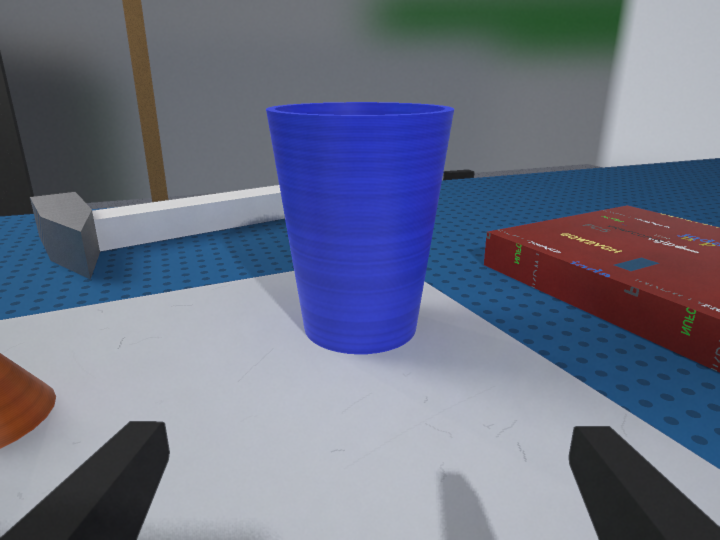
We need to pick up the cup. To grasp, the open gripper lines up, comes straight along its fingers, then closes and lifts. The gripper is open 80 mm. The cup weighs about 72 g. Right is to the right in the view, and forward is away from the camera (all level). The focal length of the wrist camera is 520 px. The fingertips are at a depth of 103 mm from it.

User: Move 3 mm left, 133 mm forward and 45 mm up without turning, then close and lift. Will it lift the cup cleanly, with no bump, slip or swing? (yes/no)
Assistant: yes

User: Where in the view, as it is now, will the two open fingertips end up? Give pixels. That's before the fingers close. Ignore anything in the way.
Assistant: (259, 130) and (456, 130)

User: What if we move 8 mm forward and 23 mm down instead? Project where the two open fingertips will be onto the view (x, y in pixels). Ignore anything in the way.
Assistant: (193, 496) and (541, 500)

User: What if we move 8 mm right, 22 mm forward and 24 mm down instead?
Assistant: (240, 458) and (554, 462)

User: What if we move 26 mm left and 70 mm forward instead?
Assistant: (160, 295) and (407, 296)

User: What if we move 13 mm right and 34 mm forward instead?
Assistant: (263, 351) and (572, 354)

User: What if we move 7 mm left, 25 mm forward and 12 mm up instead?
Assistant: (169, 326) and (509, 329)

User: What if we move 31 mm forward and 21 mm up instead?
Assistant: (199, 280) and (535, 282)
